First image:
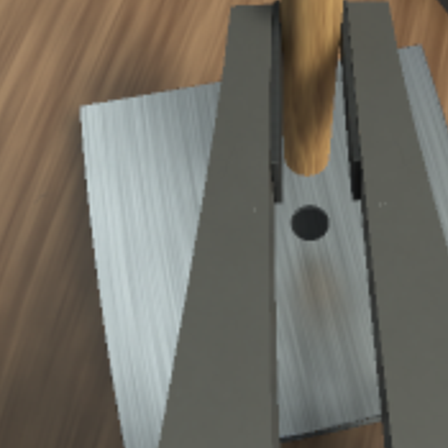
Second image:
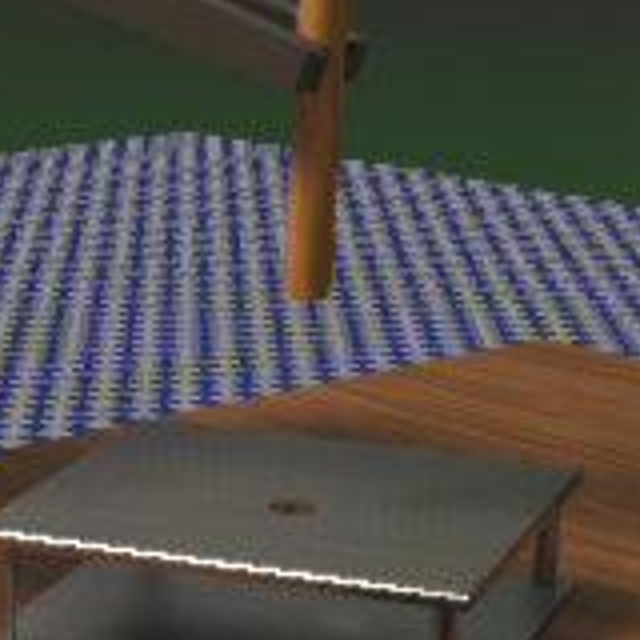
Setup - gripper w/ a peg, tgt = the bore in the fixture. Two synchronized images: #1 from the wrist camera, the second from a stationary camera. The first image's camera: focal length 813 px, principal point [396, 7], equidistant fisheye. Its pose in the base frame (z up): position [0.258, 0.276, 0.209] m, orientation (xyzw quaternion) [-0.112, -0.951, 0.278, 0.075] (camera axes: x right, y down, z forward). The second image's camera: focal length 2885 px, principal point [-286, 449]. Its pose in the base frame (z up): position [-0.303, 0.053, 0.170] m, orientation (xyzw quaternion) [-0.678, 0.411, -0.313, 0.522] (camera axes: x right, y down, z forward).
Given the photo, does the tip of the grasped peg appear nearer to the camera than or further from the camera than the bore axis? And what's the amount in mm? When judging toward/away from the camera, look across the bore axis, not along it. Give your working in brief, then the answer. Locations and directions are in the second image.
The second image: leading end at [305, 295], bore at [292, 507]
The first image: leading end at [306, 155], bore at [309, 222]
Let g be the gap along the axis, d the offset away from the second image's camera, and s the offset to the right in the second image
s ≈ 0.6 mm
In the second image it looks 42.2 mm out along the axis: 0.96 g + 0.27 d = 42.2
In the first image it looks 0.0 mm across the axis (right is positive): -0.9 d - 0.43 s = 0.0
Solving: g = 44.0 mm, d = -0.3 mm
Final answer: nearer, 0.3 mm
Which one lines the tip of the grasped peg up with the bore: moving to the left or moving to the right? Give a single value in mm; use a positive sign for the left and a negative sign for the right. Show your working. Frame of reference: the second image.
Leading end at [305, 295], bore at [292, 507]
Gap along the axis ≈ 44.0 mm
Pushed straight in, it lands at [295, 508]
Its miss has a component of 2.9 px to the right
Scale that way ≈ 5.05 px/mm
Offset = 2.9 / 5.05 = 0.6 mm
Final answer: 0.6
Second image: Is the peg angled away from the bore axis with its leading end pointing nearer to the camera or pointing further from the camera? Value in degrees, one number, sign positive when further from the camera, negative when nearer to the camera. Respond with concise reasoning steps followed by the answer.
If it were straight, the peg would be seen about 78° from end-on
It's seen about 76° from end-on
Its top leans 78 - 76 = 2° nearer to the camera, so its leading end points further from the camera
Final answer: 2
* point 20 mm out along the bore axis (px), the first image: [308, 196]
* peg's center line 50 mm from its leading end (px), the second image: [321, 43]
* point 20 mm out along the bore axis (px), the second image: [297, 411]
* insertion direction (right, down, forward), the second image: [0.00, 0.97, 0.26]
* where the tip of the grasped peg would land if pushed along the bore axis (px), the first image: [309, 220]
